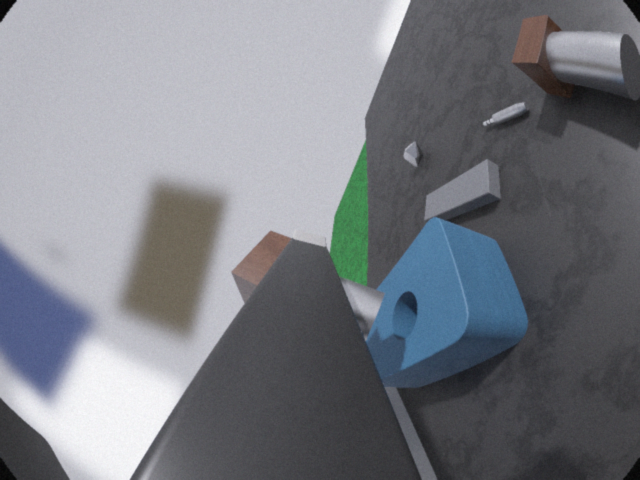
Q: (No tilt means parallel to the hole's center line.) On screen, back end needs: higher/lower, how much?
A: Lower, 11°
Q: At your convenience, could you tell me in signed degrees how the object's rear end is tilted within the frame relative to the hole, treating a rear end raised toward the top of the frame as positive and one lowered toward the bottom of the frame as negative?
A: +11°
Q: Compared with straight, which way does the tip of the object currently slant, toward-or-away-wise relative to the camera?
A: Toward the camera
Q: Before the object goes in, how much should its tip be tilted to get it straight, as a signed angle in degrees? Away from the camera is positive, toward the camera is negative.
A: +23°
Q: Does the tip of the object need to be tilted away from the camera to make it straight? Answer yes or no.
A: yes
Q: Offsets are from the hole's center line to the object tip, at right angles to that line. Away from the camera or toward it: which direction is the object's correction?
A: Away from the camera.
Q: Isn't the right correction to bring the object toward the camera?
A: No
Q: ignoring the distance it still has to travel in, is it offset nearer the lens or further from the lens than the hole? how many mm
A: nearer the lens, 18 mm
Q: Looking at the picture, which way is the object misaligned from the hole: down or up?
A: Down
